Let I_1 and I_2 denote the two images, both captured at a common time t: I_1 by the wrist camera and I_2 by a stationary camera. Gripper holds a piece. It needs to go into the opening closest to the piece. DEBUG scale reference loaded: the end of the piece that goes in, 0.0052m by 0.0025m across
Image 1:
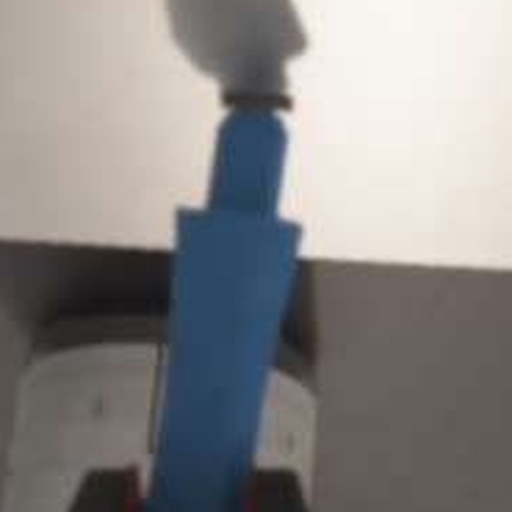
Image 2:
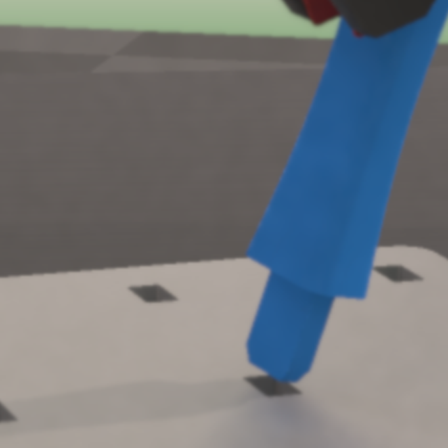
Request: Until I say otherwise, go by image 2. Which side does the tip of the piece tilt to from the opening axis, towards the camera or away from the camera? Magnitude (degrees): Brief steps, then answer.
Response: If it were straight, the piece would be seen about 74° from end-on
It's seen about 76° from end-on
Its rear end leans 76 - 74 = 2° away from the camera, so its tip points towards the camera
Final answer: Towards, 2°
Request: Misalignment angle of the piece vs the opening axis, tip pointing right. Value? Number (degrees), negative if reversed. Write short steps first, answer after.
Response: Tip at (272, 372)
20 mm back along its center line: (355, 129)
If it were straight, that would be at (276, 118)
The difference has a component of 78.5 px right
At about 13.23 px/mm, that's 78.5 / 13.23 = 5.9 mm
Its rear end leans asin(5.9 / 20) = 17° that way, so its tip points left
Final answer: -17
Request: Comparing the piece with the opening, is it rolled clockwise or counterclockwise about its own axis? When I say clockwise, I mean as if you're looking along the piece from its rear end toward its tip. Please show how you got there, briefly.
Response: Across its tip, its midline runs from (256, 363) to (288, 382)
Matched to the opening, that would run from (264, 364) to (281, 381)
So it's rolled about 22° counterclockwise
Final answer: Counterclockwise
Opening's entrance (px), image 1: (256, 101)
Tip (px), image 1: (256, 113)
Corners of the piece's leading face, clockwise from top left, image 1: (228, 109), (273, 112), (283, 117), (239, 115)
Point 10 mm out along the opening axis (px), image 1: (245, 220)
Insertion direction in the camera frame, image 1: [0.07, -0.91, 0.42]
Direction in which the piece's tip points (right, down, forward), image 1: [0.14, -0.98, 0.13]
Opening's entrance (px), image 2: (272, 385)
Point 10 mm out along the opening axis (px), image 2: (274, 260)
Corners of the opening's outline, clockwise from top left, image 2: (241, 377), (277, 373), (304, 393), (267, 397)
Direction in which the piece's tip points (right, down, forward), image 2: [-0.30, 0.91, 0.30]
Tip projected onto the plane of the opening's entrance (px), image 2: (272, 385)
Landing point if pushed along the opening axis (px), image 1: (257, 101)
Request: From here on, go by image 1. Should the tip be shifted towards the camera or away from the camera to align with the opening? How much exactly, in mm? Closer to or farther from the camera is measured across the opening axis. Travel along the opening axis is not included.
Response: 0.0 mm
